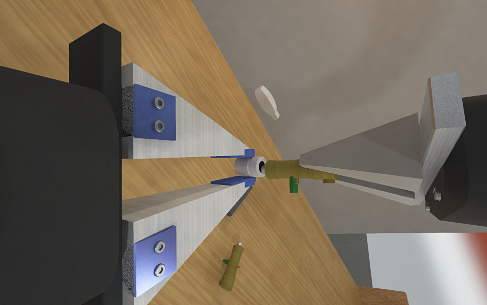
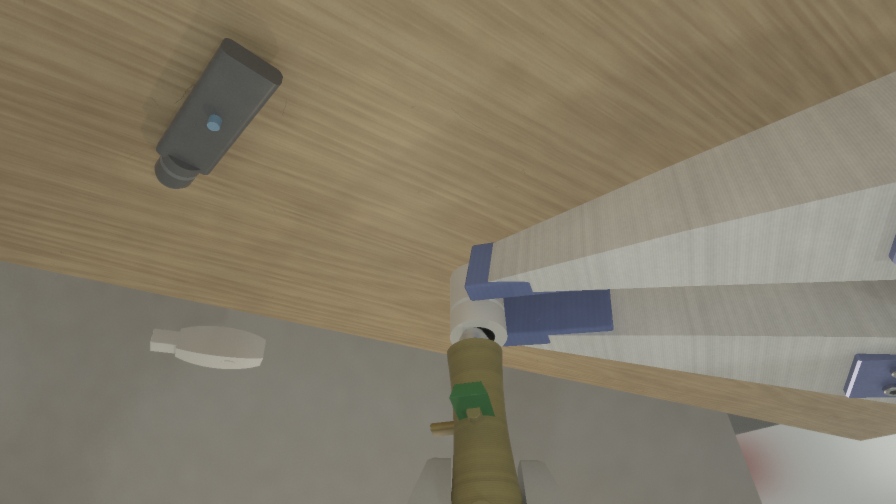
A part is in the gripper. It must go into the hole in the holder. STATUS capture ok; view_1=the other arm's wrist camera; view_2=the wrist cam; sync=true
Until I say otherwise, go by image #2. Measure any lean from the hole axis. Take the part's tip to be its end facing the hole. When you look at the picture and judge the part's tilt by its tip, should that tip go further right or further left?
The tip should go further right.
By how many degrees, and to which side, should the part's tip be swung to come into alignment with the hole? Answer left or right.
2 degrees, right
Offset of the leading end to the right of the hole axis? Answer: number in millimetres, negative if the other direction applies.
-2
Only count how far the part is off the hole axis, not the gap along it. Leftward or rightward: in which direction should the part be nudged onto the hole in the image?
Rightward
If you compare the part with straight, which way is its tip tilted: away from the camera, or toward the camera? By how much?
Toward the camera, 3 degrees
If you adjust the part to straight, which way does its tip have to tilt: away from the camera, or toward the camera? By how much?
Away from the camera, 3 degrees
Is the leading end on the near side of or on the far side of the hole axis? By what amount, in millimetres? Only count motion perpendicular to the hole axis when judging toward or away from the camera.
Near side, 2 mm
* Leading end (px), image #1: (263, 170)
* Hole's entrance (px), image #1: (261, 166)
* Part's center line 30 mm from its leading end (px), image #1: (298, 168)
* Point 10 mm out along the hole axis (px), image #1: (272, 167)
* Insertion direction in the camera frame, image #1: [-0.79, 0.02, 0.61]
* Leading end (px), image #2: (472, 333)
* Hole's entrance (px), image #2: (478, 337)
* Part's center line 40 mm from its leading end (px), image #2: (484, 481)
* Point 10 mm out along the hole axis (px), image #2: (480, 367)
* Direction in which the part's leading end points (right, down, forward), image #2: [-0.01, -0.72, 0.69]
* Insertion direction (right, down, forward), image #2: [0.02, -0.68, 0.73]
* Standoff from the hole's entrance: 0 mm
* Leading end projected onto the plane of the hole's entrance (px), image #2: (472, 332)
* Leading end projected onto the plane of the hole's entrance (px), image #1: (262, 170)
